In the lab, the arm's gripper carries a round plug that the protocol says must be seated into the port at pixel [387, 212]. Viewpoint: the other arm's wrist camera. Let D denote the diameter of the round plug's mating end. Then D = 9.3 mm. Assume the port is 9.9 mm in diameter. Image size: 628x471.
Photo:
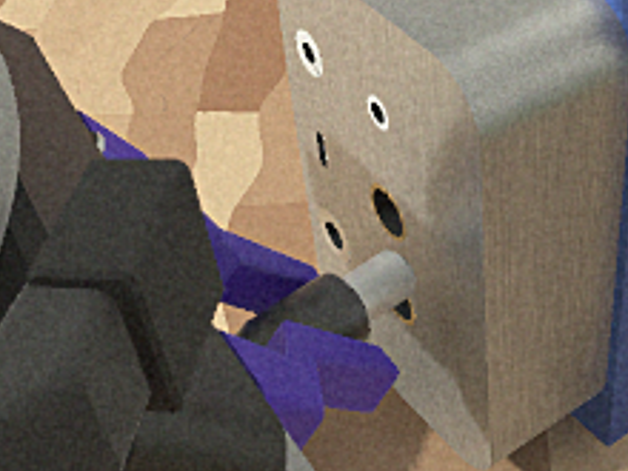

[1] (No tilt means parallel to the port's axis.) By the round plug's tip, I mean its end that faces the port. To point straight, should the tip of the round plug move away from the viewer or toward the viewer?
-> toward
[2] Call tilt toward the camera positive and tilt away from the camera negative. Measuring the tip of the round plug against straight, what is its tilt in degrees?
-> -9°
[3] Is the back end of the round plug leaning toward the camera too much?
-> Yes
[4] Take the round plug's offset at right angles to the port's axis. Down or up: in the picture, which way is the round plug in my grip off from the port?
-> down
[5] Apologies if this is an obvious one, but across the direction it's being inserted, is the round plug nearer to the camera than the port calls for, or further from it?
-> nearer
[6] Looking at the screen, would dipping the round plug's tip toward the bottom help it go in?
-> Yes
